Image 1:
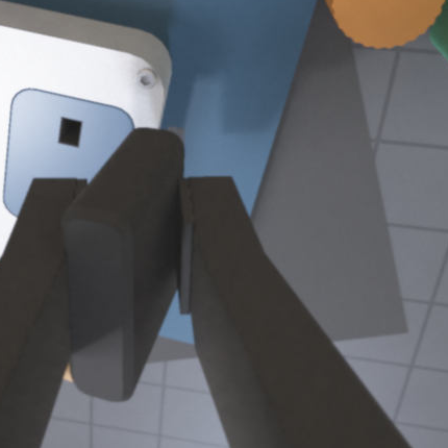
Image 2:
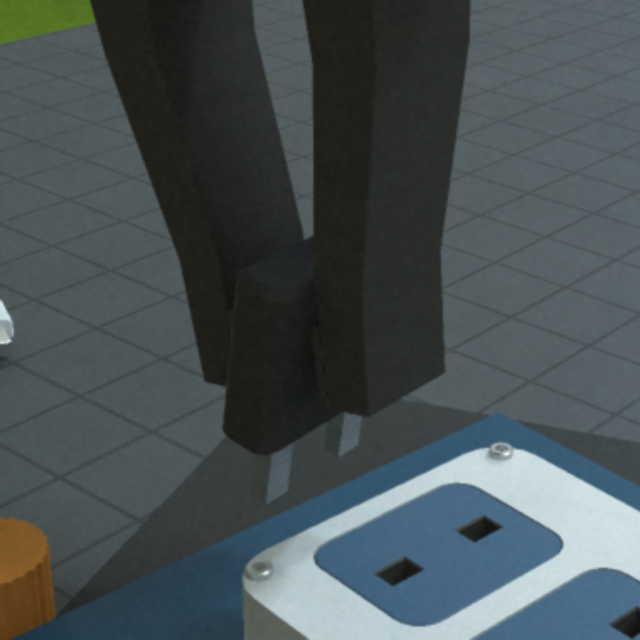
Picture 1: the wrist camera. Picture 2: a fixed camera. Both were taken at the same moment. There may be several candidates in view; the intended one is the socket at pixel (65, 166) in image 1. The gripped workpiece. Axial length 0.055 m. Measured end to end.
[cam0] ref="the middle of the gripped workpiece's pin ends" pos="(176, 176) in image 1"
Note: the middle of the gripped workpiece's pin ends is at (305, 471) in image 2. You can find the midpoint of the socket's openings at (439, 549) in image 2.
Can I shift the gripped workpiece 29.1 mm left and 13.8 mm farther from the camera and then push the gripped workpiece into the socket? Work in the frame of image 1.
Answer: Not yet. Swing the gripped workpiece's tail end 10° right, pivoting on its tip. Roll it 10° clockwise, as seen from its tail end. Then make that move, and push it straight in.
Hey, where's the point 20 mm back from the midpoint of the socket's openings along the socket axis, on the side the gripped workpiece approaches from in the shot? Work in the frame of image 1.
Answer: (45, 204)
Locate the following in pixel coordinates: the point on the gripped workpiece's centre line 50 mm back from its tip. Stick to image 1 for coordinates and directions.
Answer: (106, 298)
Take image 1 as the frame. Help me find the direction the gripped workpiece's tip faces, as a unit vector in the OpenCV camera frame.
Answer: [0.33, -0.38, 0.86]
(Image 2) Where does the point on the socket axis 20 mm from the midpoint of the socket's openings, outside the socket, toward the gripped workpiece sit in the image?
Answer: (441, 464)
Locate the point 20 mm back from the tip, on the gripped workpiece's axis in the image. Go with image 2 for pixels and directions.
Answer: (316, 394)
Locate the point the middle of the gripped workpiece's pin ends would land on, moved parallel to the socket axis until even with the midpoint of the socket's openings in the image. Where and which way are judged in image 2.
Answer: (306, 504)
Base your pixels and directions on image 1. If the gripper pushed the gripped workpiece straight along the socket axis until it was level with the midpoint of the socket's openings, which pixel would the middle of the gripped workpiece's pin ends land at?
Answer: (178, 160)
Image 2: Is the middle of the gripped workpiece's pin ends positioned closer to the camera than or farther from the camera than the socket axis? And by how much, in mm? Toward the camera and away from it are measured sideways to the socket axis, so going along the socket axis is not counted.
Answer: farther, 17.0 mm
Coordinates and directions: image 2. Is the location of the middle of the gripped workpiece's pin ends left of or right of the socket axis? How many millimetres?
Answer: left, 27.4 mm
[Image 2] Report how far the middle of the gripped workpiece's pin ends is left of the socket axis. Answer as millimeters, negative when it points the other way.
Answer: 27.4
